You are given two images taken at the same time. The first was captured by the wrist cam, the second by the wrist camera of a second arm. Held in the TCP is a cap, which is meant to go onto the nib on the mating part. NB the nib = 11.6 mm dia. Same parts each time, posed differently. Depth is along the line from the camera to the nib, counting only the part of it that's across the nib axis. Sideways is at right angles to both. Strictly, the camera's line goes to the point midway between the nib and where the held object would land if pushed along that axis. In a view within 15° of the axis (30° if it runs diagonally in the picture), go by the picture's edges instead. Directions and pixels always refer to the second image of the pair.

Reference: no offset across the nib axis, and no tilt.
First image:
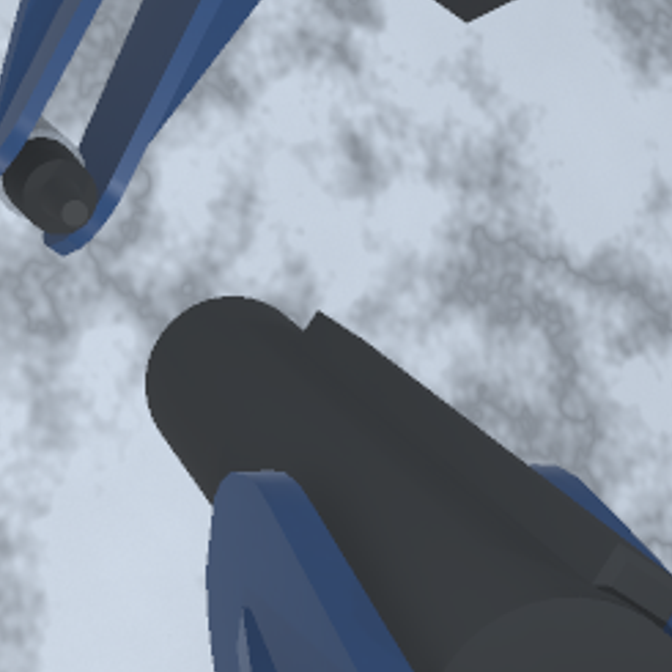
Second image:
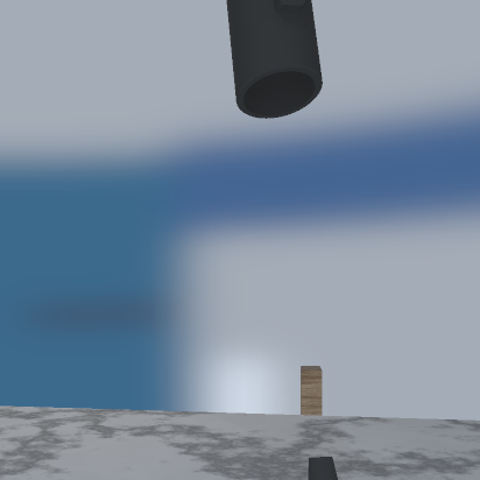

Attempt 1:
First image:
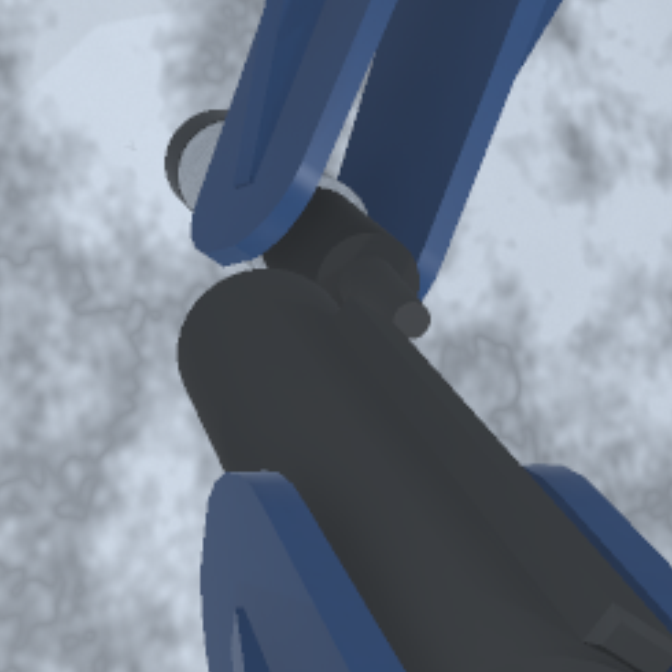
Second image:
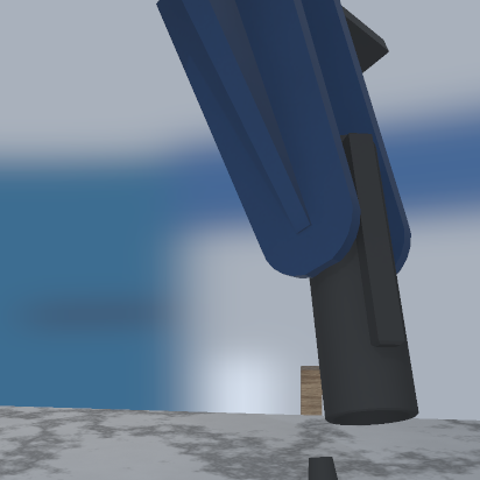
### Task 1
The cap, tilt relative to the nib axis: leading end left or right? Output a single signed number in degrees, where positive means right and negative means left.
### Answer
-0.2
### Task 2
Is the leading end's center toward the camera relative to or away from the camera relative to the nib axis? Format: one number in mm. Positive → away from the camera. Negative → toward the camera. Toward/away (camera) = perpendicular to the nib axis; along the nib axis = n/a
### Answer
+14
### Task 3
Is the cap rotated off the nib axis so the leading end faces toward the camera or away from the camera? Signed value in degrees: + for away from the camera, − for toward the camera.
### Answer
-4.7
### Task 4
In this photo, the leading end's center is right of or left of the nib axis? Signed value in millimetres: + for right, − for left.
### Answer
+8
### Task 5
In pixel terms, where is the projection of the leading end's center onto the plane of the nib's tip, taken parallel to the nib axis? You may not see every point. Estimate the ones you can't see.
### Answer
(376, 457)
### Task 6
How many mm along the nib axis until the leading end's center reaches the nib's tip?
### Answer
7 mm

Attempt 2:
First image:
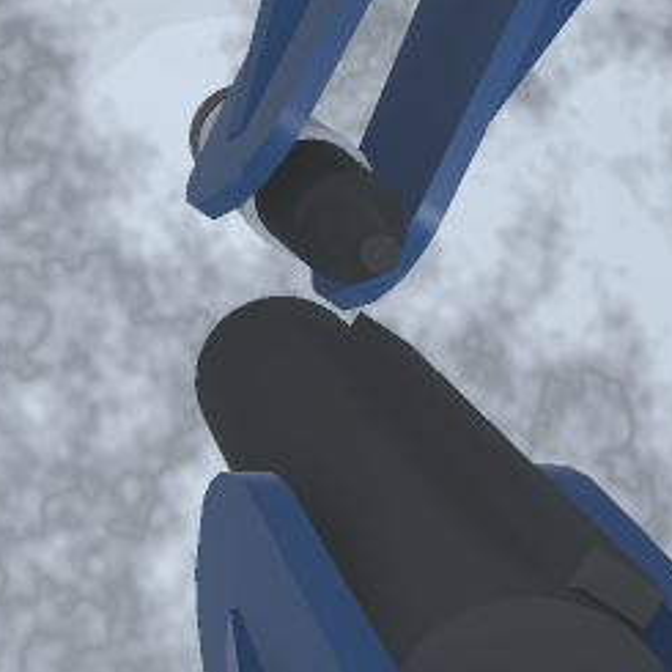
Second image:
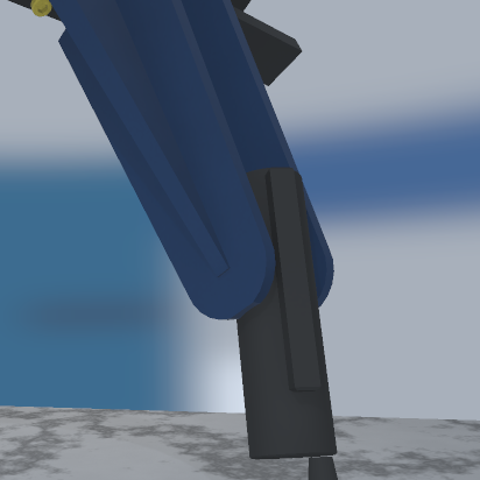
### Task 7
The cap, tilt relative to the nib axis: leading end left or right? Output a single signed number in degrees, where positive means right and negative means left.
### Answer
+0.4
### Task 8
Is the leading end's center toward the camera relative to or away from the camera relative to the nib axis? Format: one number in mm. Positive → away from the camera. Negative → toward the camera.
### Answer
+13
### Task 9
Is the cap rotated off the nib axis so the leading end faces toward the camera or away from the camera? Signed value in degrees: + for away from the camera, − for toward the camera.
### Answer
+0.4
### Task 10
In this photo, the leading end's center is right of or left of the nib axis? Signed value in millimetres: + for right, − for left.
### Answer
-4
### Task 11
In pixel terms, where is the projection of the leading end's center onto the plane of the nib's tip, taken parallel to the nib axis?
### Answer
(293, 461)
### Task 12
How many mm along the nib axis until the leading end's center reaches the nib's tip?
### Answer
1 mm

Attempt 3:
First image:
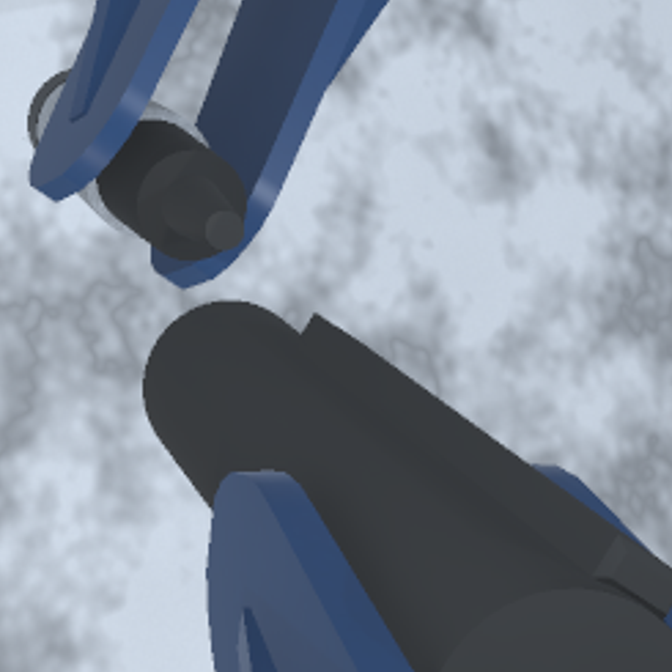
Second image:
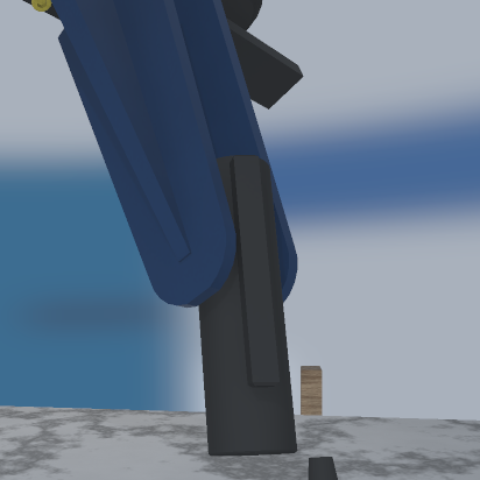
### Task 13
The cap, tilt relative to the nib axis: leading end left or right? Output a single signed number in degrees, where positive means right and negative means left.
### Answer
-0.5
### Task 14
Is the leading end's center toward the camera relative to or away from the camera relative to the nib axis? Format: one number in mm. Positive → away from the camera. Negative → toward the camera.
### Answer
+8
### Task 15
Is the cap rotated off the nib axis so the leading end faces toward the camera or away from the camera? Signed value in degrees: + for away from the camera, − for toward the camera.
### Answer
+0.8
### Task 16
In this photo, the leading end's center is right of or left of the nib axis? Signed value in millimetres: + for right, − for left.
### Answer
-10
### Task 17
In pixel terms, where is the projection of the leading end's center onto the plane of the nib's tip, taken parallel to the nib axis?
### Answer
(253, 461)
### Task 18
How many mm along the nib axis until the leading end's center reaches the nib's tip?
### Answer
1 mm
